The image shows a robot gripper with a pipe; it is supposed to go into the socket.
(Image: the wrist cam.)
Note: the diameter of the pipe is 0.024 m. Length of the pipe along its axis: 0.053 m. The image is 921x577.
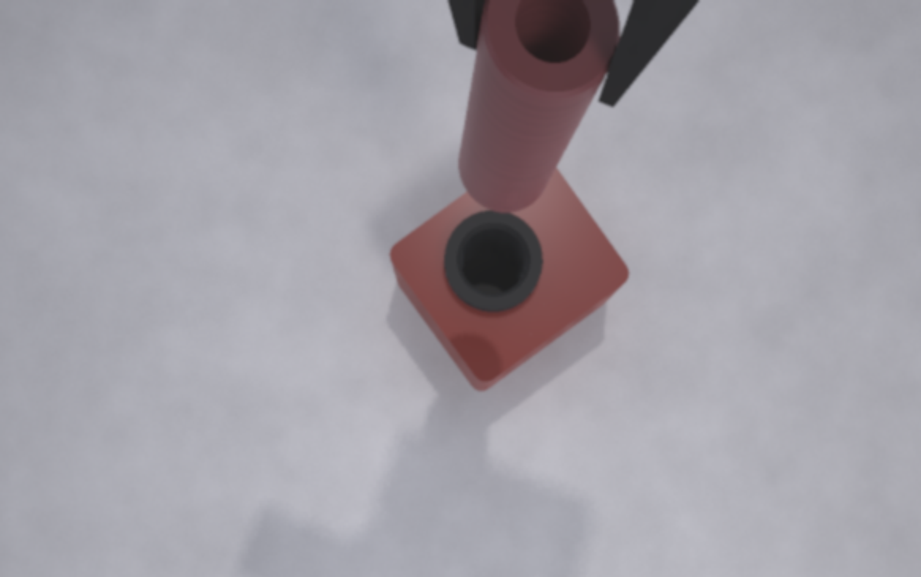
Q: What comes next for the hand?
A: Swing the pipe's top 4 degrees left, pivoting on its tip. Move the pipe 2 mm right and 1 mm to the near side. Then slide it straight in.
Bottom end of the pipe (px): [504, 165]
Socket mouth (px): [493, 259]
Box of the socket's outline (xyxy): [461, 226, 526, 292]
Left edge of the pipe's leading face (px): [459, 153]
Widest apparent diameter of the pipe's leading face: 96 px
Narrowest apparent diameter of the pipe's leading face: 91 px
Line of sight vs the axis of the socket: 19 degrees
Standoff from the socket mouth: 68 mm
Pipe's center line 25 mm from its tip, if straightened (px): [515, 109]
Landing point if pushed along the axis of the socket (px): [487, 254]
